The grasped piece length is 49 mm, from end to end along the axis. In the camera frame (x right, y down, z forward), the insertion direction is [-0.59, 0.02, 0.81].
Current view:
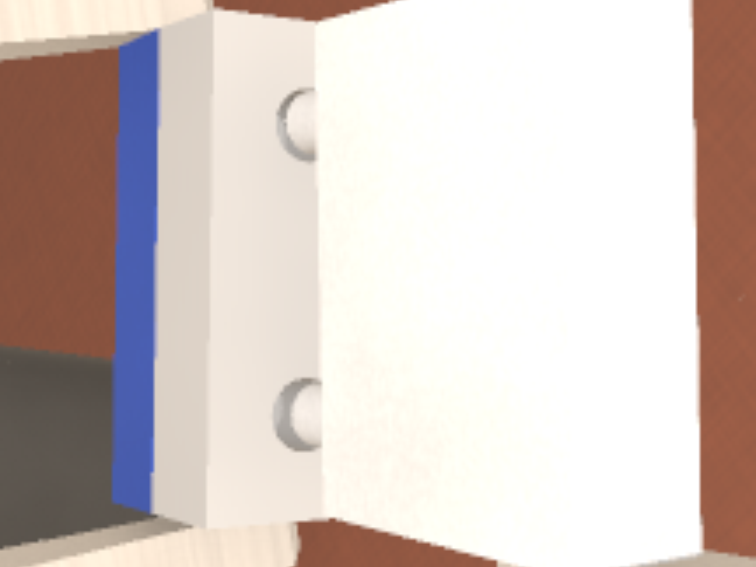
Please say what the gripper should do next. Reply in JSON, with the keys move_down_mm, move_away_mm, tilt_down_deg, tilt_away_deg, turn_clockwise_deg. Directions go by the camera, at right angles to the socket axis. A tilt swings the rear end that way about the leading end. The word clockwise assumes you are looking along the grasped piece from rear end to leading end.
{"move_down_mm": 0.1, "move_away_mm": -0.5, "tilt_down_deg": -1, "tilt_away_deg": 0, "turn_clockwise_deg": 2}
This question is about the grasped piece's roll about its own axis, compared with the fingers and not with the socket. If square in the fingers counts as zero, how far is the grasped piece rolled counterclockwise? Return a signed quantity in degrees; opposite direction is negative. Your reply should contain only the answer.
0.0
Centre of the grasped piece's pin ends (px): (313, 268)
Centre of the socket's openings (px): (307, 269)
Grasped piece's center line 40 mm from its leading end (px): (563, 266)
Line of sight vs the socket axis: 28.7°
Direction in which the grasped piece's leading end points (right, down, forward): [-0.59, 0.01, 0.81]
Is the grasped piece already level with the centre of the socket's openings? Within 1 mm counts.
Yes
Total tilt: 0.7°
